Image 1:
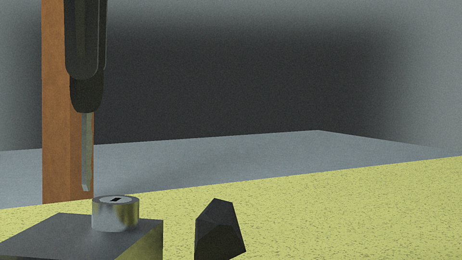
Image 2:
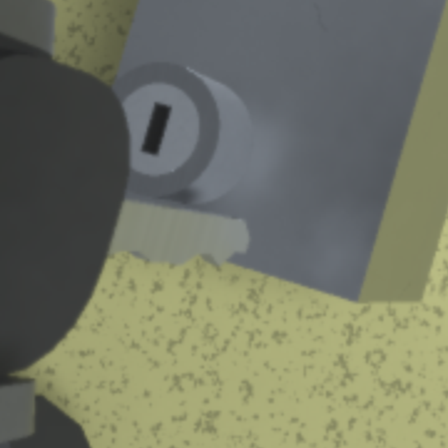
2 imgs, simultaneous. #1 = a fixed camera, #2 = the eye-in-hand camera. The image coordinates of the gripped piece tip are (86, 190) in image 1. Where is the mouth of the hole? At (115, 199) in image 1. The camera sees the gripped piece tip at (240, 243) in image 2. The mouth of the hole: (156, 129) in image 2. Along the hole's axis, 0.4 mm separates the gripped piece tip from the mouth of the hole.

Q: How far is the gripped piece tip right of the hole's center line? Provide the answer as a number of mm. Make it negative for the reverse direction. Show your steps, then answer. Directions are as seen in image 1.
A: Leading end at (86, 190), hole at (115, 199)
Gap along the axis ≈ 0.4 mm
Pushed straight in, it lands at (86, 191)
Its miss has a component of 28.9 px left
Scale that way ≈ 2.59 px/mm
Offset = 28.9 / 2.59 = 11.2 mm
Final answer: -11.2

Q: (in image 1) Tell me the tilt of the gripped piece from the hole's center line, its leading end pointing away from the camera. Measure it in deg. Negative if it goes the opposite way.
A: 0

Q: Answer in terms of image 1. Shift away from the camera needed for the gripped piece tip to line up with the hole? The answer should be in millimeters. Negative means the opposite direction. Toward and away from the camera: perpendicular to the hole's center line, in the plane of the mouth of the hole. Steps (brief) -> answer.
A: Image 1: leading end at (86, 190), hole at (115, 199)
Image 2: leading end at (240, 243), hole at (156, 129)
Let g be the gap along the axis, d the offset away from image 1's camera, and s the offset to the right in image 1
s ≈ -11.2 mm
In image 1 it looks 3.7 mm out along the axis: 0.98 g + 0.21 d = 3.7
In image 2 it looks 10.8 mm across the axis (down is positive): 0.93 d + 0.38 s = 10.8
Solving: g = 0.3 mm, d = 16.2 mm
Final answer: -16.2

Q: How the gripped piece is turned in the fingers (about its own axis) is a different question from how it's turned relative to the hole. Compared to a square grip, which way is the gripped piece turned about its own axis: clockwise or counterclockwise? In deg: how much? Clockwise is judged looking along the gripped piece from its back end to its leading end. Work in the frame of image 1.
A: 15 deg clockwise
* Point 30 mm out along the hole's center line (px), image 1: (116, 121)
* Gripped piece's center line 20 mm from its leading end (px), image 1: (87, 141)
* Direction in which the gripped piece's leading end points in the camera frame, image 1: [-0.03, 0.99, 0.11]
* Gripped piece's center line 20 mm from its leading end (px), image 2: (161, 234)
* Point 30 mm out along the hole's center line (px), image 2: (6, 82)
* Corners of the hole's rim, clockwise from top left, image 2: (155, 101), (172, 106), (157, 156), (140, 151)
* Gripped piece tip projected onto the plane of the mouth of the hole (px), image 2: (242, 243)

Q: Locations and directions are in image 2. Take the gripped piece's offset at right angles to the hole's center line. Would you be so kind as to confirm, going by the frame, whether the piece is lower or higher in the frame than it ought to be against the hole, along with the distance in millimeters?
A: Lower, 12.1 mm
